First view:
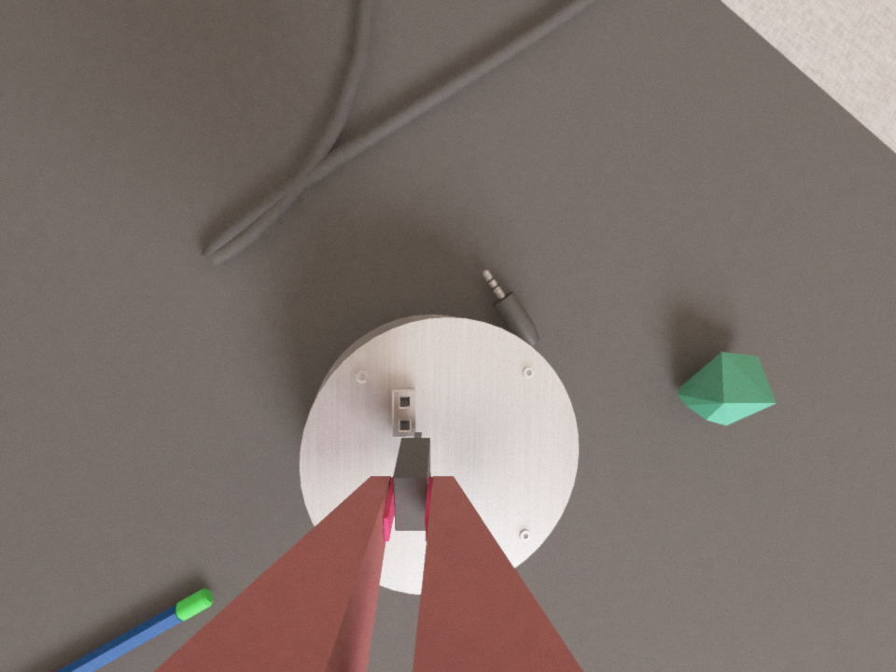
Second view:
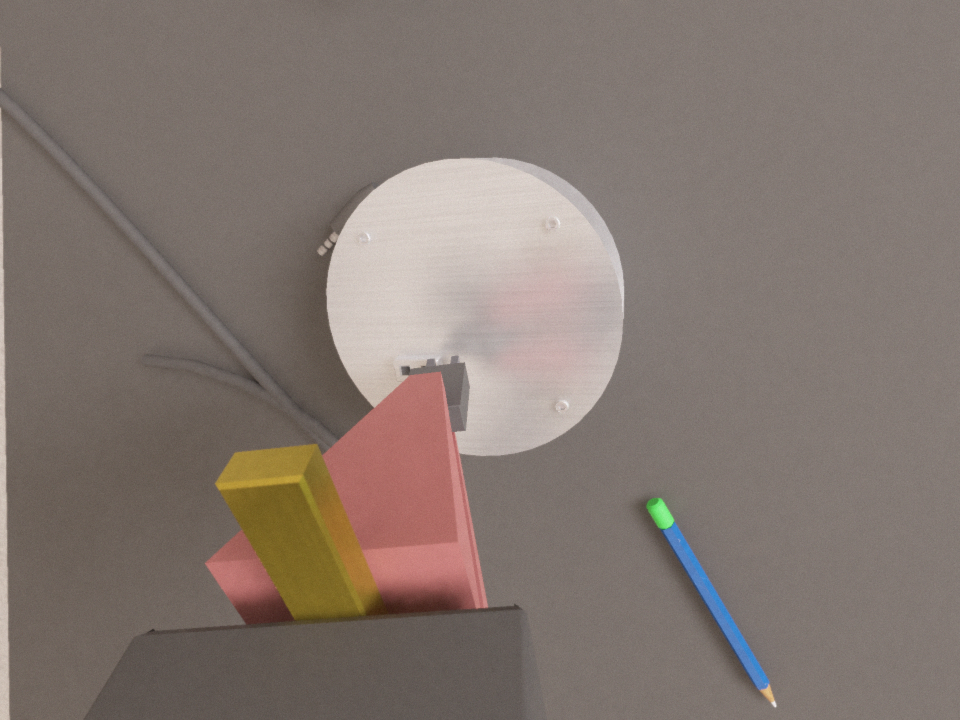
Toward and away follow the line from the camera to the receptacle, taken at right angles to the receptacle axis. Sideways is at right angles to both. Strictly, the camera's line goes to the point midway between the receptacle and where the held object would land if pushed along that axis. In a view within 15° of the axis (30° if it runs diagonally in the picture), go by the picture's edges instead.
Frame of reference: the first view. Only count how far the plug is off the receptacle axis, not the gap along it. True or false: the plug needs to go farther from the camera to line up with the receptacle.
False
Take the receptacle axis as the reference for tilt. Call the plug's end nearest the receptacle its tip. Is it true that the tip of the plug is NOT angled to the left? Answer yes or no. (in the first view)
yes
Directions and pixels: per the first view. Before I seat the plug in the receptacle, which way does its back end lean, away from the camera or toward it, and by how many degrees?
Away from the camera, by 7 degrees.
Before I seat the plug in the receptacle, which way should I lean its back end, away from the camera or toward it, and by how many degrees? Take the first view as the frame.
Toward the camera, by 7 degrees.
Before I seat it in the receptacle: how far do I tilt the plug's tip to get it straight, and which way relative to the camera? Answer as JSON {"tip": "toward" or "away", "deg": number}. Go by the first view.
{"tip": "away", "deg": 7}
